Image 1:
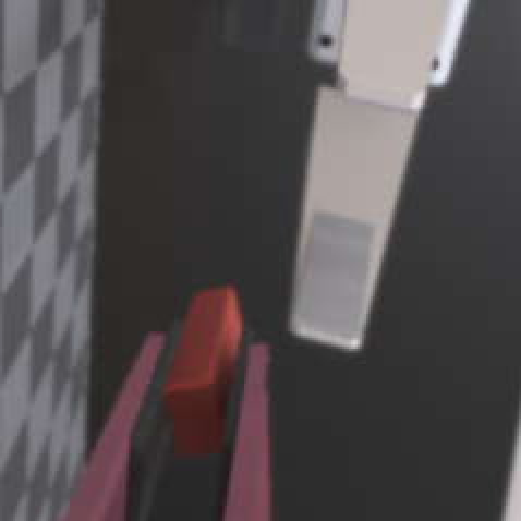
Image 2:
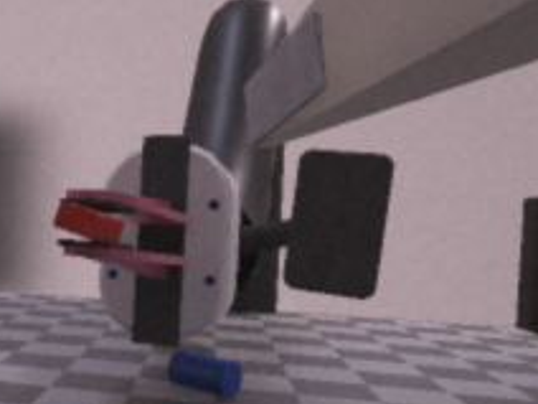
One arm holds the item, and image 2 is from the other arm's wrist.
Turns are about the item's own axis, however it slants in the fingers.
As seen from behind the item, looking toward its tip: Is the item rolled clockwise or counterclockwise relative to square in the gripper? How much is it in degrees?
17° counterclockwise

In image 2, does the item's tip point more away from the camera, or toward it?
toward
